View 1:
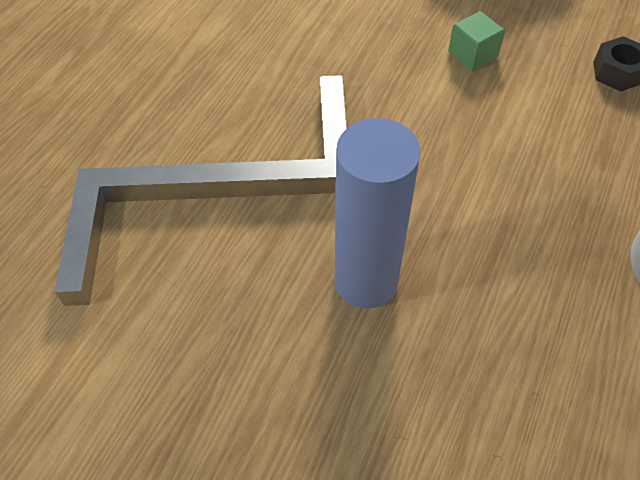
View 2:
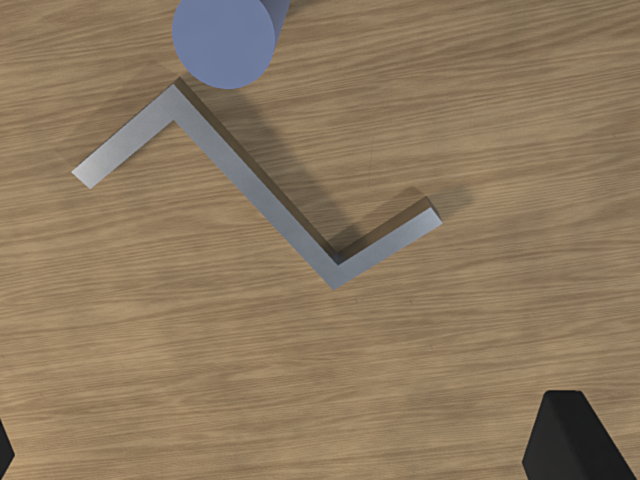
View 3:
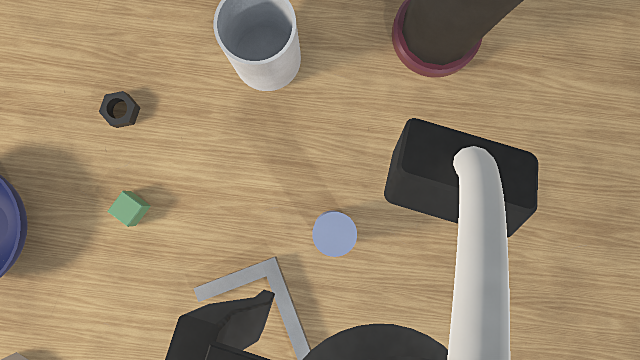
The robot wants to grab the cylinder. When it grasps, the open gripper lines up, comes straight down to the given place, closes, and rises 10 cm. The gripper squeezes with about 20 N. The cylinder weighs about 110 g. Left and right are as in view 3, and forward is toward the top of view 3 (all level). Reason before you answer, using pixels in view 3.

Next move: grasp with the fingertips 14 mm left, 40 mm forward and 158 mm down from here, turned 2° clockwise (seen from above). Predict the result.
Open fingertips: (271, 226) and (385, 268)
Their height above the table: 86 mm
Way in: clear.
The fingers overlap it by 28 mm from their tips.
Width at the pads: 34 mm
Once gripped, the pads press on it about 15° from head-on.
Weight: about 110 g
Center of mass: (333, 230), 12 mm horizontally from the middle of where it's gripped
The pads can hold that.
Answer: It's held firmly, and lifts cleanly.
